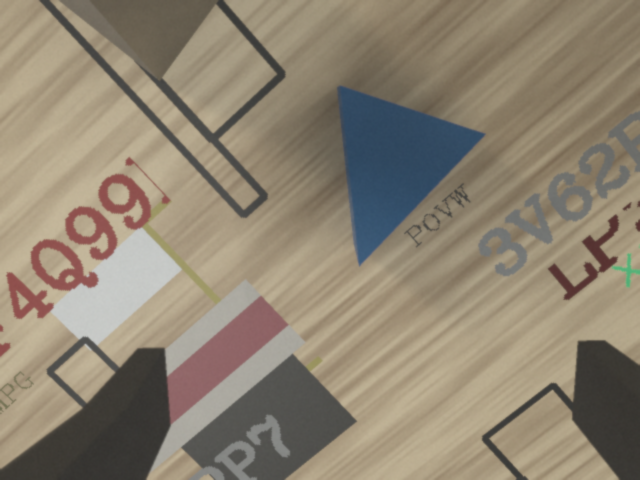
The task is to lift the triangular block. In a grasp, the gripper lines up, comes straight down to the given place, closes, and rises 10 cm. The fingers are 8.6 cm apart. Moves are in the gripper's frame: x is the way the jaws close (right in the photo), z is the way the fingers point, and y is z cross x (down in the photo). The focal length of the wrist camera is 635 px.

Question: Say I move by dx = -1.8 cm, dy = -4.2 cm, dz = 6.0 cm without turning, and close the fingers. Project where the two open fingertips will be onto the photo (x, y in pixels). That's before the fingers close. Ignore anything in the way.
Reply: [142, 164] and [439, 159]

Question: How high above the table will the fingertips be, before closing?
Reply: 1.6 cm

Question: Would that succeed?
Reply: No

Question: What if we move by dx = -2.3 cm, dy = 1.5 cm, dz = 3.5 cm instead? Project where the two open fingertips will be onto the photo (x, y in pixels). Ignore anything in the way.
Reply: [117, 383] and [435, 378]
